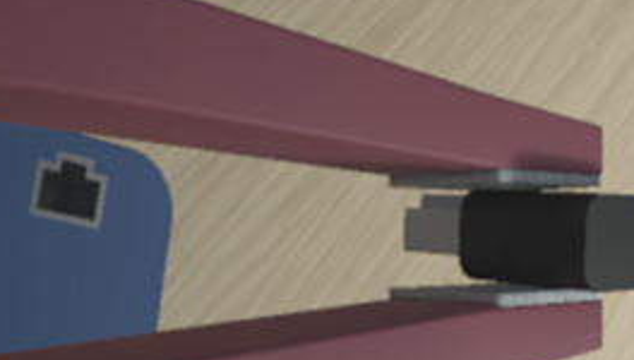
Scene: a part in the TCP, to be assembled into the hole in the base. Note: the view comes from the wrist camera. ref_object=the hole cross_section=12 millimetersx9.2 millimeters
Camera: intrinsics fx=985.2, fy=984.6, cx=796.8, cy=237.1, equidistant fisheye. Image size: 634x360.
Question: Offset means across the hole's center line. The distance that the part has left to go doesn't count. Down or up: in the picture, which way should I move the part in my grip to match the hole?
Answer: up
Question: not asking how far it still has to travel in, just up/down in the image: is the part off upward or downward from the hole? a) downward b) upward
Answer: a
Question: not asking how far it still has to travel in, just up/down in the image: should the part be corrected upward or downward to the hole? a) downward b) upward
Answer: b
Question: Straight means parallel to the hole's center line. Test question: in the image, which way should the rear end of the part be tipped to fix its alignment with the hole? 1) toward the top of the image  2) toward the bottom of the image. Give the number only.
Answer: 1
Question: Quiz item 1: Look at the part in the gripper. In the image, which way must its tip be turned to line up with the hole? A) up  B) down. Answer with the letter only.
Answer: B
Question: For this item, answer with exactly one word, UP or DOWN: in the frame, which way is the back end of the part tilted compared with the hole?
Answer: DOWN
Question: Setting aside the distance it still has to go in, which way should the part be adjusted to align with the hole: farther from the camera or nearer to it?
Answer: Nearer
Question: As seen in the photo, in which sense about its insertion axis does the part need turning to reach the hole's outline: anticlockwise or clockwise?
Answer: clockwise
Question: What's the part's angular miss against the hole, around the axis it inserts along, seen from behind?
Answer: 10.1 degrees counterclockwise
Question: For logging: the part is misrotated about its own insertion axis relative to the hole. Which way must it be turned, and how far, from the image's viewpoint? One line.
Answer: clockwise 10.1 degrees
